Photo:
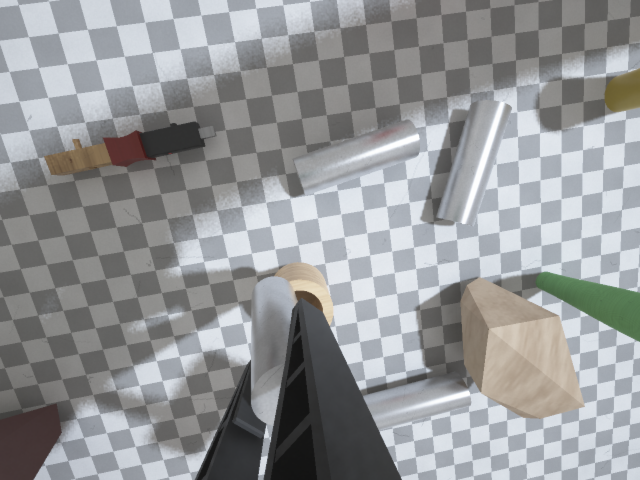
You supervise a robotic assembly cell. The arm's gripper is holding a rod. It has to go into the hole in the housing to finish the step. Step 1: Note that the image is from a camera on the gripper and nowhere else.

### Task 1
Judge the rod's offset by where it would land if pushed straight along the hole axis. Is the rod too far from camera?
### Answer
No

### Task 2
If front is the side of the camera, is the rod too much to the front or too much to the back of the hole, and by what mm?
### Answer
Too much to the front, 9 mm.

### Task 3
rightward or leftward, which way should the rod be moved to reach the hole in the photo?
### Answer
rightward

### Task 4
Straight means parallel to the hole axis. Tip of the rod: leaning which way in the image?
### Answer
Left

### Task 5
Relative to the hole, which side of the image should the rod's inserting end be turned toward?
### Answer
Right

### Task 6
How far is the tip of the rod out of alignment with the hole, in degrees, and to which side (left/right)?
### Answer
8 degrees, left

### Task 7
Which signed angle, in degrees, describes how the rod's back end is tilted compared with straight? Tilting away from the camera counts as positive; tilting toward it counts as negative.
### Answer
+3°
